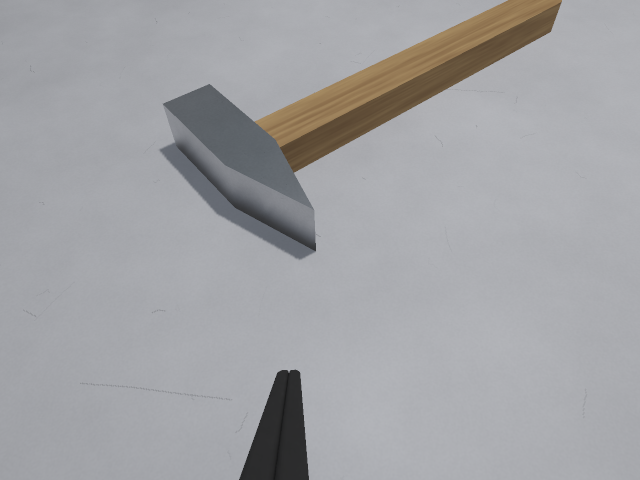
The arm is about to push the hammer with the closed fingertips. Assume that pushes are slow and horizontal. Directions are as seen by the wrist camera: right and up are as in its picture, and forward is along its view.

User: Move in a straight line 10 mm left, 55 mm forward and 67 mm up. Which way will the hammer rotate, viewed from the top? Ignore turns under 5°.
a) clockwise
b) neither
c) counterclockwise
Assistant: c
